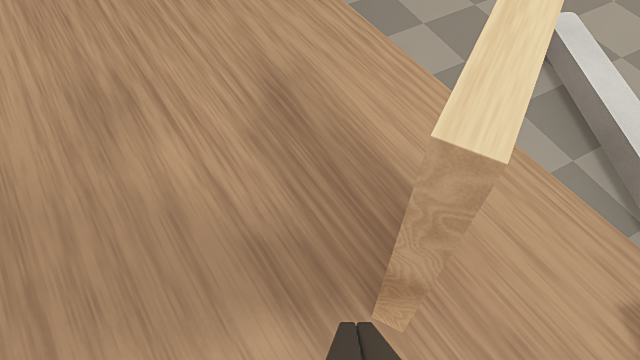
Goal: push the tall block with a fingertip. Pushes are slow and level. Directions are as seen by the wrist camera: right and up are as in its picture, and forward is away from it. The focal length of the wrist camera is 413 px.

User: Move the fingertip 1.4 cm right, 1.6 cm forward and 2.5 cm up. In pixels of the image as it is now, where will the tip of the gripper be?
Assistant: (389, 253)

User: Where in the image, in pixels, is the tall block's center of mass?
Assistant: (441, 201)

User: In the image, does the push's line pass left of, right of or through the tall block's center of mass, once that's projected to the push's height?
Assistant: Left of it

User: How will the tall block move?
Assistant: It slides, and turns clockwise by about 10° (seen from above).
